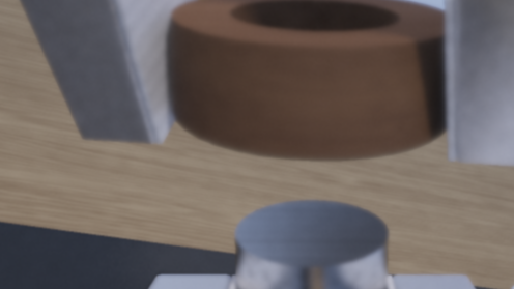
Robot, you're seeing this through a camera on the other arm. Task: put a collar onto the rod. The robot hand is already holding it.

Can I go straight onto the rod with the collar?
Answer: Yes. It's lined up and straight, so guide it straight on.
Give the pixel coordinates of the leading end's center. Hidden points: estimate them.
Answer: x=311, y=110
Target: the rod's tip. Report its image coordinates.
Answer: x=311, y=230
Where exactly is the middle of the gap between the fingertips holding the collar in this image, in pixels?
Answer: x=316, y=103
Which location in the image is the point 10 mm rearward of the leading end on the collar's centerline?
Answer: x=314, y=17
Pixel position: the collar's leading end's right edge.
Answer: x=448, y=115
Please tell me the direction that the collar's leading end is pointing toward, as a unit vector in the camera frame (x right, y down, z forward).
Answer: [-0.03, 0.96, 0.27]
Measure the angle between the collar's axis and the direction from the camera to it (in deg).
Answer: 72 degrees
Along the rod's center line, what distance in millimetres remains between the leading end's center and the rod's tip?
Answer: 13.7 mm
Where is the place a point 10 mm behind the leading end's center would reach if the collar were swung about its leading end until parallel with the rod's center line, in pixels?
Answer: x=311, y=16
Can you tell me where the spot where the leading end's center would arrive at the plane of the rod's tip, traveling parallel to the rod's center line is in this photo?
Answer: x=311, y=231
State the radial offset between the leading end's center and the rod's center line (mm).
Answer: 0.2 mm
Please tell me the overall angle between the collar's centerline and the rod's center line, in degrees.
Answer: 2 degrees
